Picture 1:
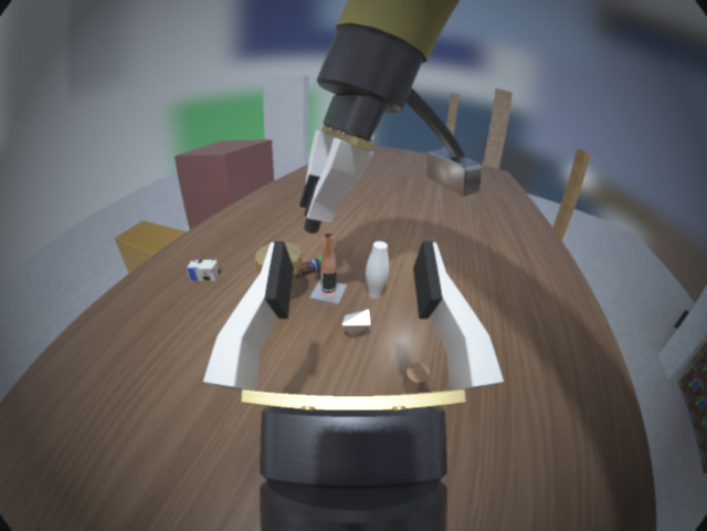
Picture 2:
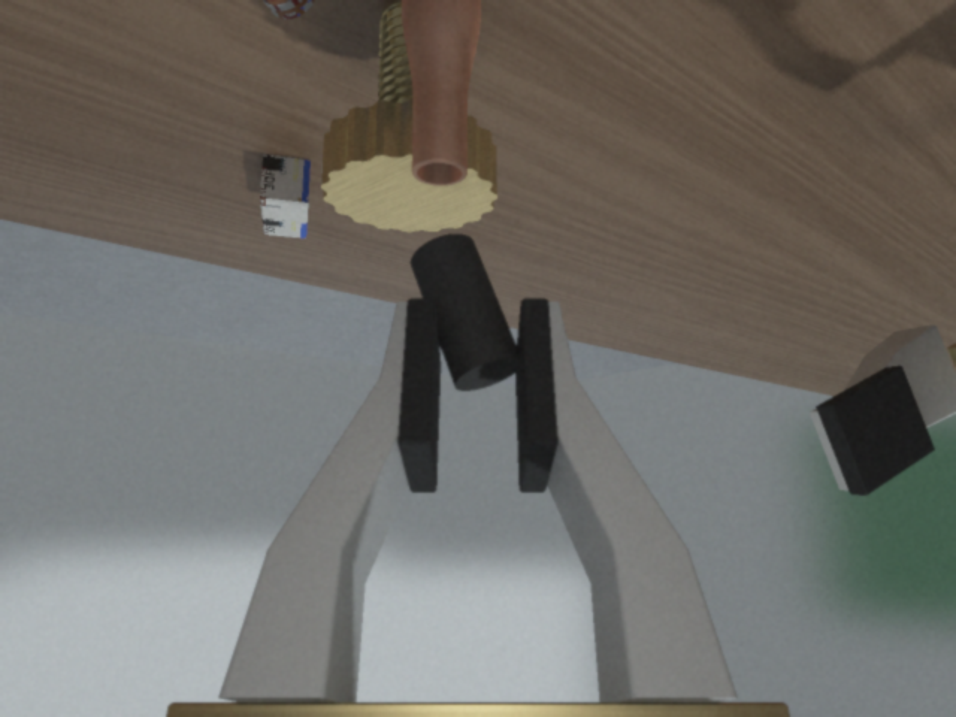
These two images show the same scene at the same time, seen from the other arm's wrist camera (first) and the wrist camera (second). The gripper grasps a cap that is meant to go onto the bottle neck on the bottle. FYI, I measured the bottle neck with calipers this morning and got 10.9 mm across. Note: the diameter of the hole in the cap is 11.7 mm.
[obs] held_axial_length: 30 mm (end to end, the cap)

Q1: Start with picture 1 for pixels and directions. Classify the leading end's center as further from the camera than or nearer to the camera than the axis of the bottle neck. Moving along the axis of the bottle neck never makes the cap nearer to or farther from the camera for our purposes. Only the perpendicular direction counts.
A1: nearer
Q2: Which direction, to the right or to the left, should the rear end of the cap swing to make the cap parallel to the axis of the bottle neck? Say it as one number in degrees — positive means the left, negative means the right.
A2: 14
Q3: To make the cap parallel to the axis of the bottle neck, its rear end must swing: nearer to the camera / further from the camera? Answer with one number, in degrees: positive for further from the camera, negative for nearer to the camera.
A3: 17
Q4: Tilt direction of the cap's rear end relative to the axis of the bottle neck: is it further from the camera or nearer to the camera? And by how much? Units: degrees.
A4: nearer, 17°
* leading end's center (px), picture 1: [311, 228]
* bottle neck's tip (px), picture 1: [328, 235]
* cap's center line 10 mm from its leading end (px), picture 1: [313, 220]
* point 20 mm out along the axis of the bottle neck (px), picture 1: [328, 216]
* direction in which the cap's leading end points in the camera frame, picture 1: [-0.31, 0.60, 0.74]
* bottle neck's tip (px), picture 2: [439, 173]
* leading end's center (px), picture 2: [442, 253]
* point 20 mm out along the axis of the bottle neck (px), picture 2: [438, 271]
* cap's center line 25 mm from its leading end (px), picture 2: [481, 354]
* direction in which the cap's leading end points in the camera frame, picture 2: [-0.34, -0.88, 0.34]
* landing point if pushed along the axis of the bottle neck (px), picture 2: [442, 209]
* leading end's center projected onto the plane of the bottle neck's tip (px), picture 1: [311, 237]
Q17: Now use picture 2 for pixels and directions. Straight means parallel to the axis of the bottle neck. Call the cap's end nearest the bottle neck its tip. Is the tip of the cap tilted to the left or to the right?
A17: The tip is tilted to the left.
